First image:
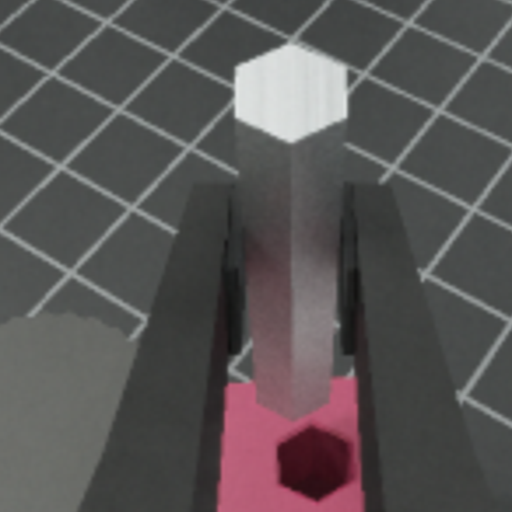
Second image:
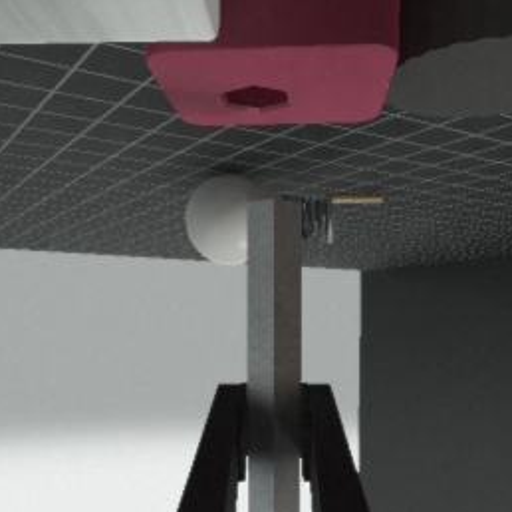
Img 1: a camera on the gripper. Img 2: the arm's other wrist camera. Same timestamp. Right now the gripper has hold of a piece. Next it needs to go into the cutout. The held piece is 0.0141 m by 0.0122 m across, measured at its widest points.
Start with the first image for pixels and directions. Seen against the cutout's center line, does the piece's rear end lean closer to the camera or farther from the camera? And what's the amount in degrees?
3° closer
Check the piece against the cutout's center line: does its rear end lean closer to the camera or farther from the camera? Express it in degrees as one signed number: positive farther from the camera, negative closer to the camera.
-3
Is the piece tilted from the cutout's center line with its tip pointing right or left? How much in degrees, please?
0°
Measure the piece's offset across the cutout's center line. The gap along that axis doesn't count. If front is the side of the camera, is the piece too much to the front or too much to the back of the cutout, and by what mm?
Too much to the back, 5 mm.
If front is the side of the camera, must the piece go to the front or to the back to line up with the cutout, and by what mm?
To the front, 5 mm.
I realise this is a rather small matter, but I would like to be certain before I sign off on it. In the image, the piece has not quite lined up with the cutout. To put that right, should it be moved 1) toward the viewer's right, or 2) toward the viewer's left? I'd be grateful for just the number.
1
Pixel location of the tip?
(293, 383)
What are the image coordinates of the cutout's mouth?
(314, 461)
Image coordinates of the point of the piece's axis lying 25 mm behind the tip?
(292, 313)
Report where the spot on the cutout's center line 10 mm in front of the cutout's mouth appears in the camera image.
(314, 437)
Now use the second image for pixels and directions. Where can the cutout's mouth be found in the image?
(256, 99)
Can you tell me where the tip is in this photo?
(274, 206)
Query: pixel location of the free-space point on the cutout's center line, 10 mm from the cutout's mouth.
(257, 149)
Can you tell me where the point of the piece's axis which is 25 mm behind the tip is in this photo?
(274, 318)
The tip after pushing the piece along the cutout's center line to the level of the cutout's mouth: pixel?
(273, 107)
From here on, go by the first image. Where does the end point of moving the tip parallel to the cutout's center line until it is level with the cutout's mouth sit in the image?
(294, 437)
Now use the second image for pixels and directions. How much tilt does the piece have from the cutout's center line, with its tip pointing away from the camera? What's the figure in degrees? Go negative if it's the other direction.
3
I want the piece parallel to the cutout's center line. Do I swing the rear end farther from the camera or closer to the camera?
Farther
